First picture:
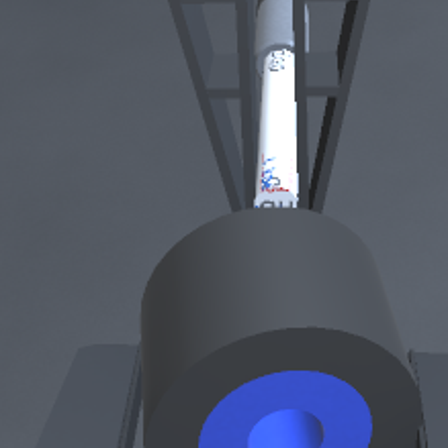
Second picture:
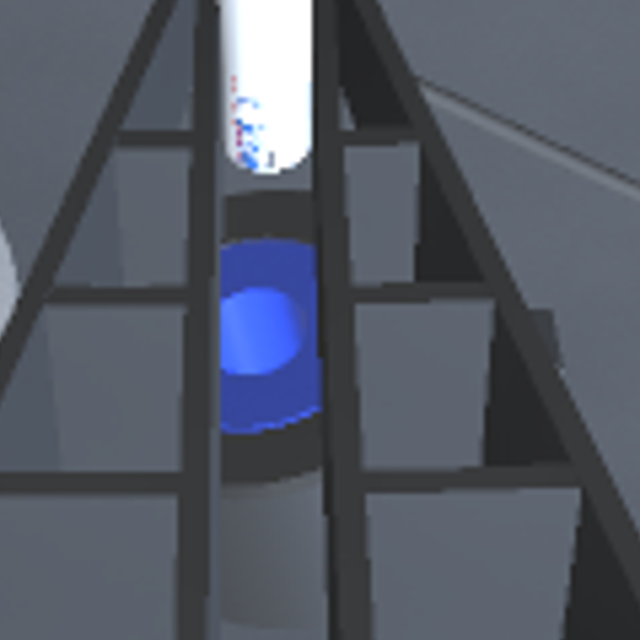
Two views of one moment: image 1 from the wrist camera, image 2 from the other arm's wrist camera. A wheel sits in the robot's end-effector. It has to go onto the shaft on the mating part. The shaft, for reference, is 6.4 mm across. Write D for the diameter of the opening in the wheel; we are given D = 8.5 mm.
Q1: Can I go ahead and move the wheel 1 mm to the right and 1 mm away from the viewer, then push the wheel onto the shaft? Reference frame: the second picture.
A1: No. Tilt the wheel's rear end 9 degrees to the left, pivoting on its leading end. Then make that move, and guide it straight on.
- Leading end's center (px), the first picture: [262, 302]
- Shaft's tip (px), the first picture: [276, 204]
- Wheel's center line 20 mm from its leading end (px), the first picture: [284, 426]
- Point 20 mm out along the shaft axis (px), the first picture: [272, 299]
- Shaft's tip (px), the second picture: [266, 138]
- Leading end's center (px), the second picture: [254, 331]
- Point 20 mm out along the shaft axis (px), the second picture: [269, 305]
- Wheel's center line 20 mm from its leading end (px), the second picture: [293, 465]
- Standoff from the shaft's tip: 22 mm
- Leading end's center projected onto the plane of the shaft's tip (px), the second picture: [250, 149]
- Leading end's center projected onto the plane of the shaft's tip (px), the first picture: [267, 198]

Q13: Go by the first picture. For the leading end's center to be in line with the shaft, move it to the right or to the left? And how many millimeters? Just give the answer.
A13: Right, 1 mm

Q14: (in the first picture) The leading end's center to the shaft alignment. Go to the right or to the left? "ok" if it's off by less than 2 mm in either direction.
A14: ok
